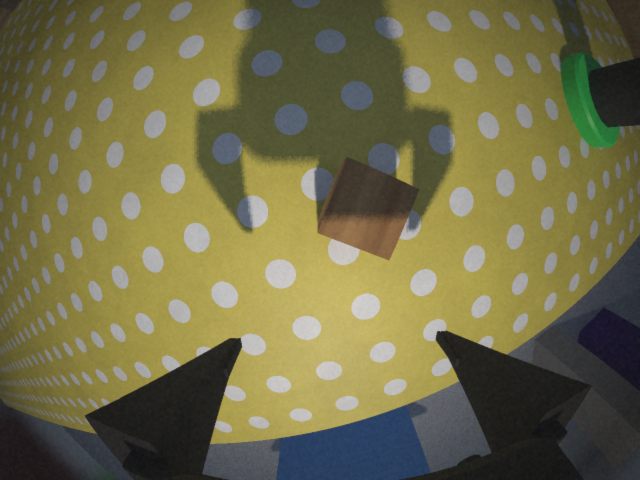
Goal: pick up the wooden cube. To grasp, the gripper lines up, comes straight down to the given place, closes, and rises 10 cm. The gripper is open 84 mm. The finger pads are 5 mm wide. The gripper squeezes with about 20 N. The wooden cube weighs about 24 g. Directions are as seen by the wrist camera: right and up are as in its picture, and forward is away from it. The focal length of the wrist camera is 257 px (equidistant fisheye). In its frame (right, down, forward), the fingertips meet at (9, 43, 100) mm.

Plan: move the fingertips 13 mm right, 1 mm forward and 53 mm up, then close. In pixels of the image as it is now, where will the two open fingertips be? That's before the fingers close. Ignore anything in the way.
(268, 215) and (464, 215)

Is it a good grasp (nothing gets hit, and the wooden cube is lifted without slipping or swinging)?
No

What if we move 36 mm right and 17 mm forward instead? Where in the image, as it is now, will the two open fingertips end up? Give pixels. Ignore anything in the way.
(326, 331) and (479, 316)

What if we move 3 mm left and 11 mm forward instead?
(242, 332) and (420, 328)

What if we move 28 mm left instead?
(185, 335) and (376, 340)

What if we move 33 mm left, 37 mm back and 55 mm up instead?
(112, 201) and (392, 187)

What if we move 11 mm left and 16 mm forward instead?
(230, 328) and (402, 326)

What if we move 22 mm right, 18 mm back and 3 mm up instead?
(288, 357) and (499, 336)
